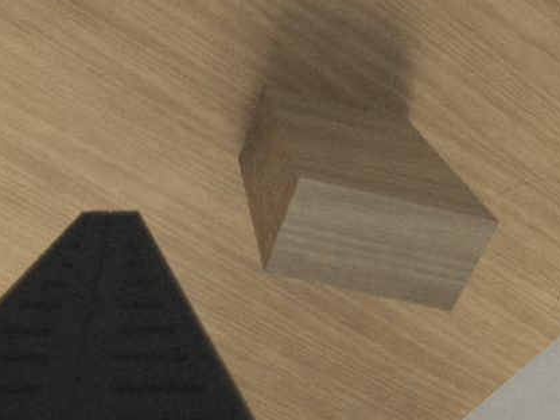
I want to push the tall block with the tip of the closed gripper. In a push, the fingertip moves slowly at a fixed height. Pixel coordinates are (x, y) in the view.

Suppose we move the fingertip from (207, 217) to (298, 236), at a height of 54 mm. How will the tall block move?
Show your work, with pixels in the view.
In the view, it goes mostly right.
The center of mass is at (346, 185). Projected to the push's height, it's at (358, 208).
The push's line passes below the center of mass.
Pushing right, below the center of mass, turns it counterclockwise.
Answer: It slides, and turns counterclockwise by about 20° (seen from above).
